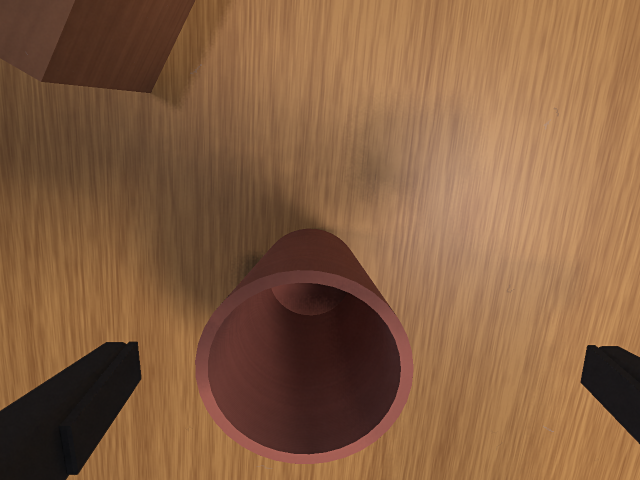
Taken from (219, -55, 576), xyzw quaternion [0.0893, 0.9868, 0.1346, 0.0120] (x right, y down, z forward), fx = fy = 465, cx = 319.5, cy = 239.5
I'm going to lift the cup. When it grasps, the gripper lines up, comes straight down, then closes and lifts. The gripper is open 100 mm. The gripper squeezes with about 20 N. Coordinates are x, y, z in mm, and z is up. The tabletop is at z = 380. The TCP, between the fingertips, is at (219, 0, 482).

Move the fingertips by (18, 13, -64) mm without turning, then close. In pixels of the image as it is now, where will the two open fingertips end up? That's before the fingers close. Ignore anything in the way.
(167, 308) and (439, 310)

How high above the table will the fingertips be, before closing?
37 mm

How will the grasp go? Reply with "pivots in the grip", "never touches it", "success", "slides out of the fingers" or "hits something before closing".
success
